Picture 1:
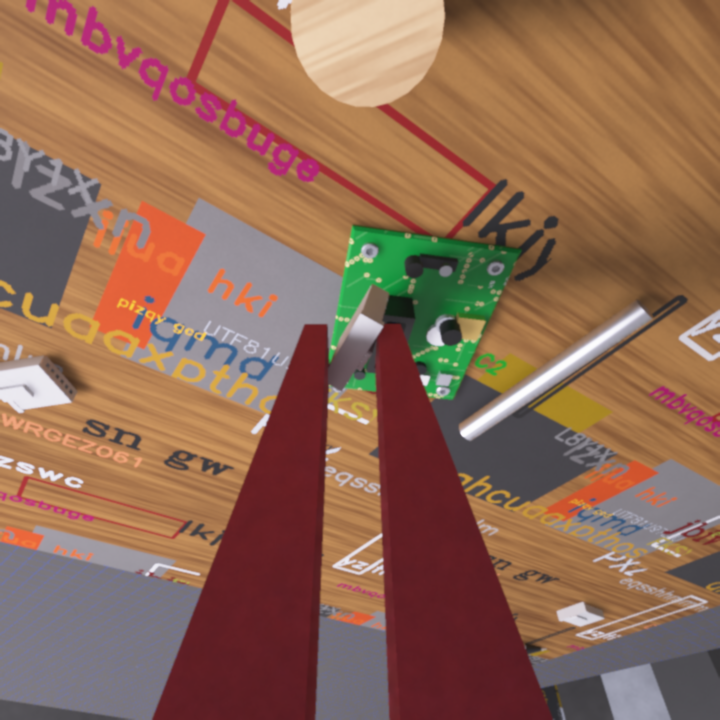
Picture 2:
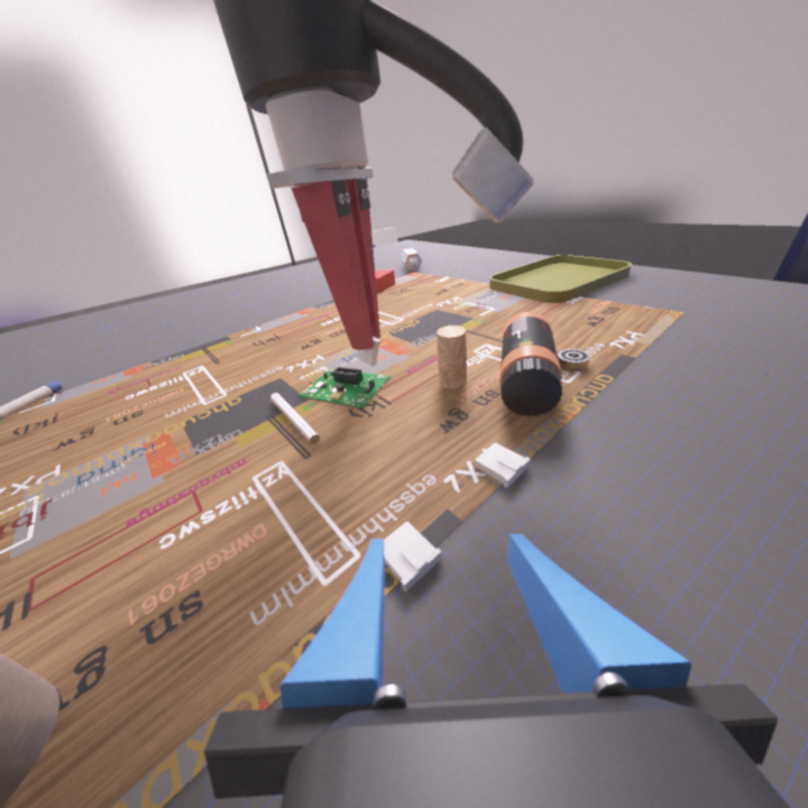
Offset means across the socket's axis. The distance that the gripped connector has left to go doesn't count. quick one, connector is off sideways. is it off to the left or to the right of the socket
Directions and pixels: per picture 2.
to the right
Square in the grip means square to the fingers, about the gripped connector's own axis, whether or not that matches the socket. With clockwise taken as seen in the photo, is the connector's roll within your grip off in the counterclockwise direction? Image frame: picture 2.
No
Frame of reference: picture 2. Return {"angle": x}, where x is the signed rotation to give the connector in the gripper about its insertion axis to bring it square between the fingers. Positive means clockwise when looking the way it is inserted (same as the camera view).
{"angle": -28}
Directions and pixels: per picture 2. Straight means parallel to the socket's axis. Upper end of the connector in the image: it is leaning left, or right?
right
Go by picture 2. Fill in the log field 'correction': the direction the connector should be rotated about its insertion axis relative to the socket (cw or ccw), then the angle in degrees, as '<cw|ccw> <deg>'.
ccw 17
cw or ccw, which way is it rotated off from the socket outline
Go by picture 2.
cw
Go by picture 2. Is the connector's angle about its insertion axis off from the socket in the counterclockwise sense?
No.
